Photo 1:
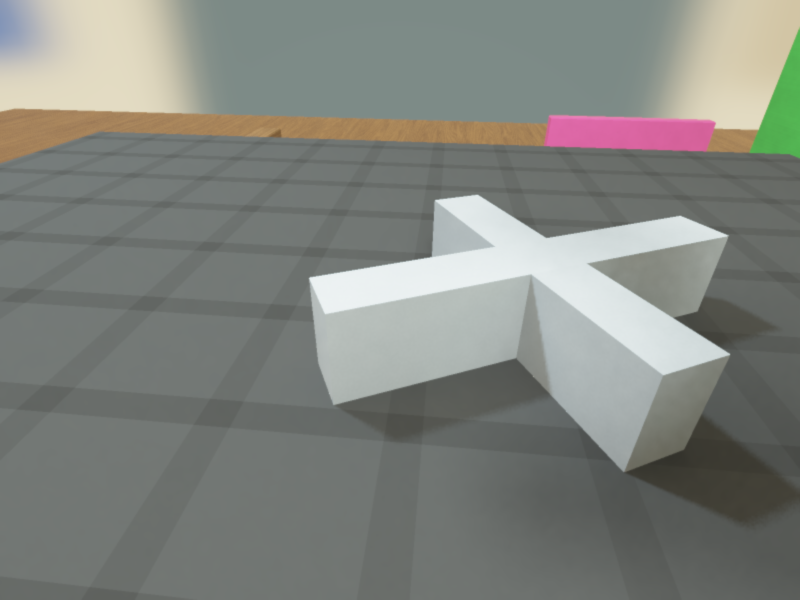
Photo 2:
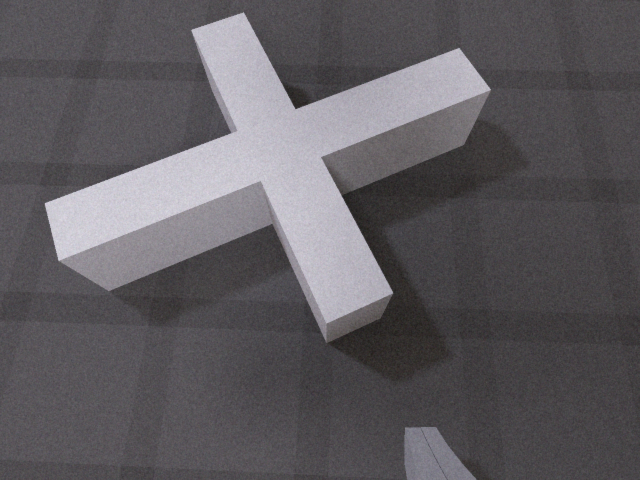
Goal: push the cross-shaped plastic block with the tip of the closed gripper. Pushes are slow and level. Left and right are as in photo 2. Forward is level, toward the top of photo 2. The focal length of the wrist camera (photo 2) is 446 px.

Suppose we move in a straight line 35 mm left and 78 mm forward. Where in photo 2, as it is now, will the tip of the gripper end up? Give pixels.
(303, 206)

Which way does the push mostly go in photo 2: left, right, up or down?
up

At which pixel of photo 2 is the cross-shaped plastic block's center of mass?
(283, 170)

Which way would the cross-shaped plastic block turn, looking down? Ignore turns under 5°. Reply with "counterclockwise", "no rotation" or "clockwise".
no rotation
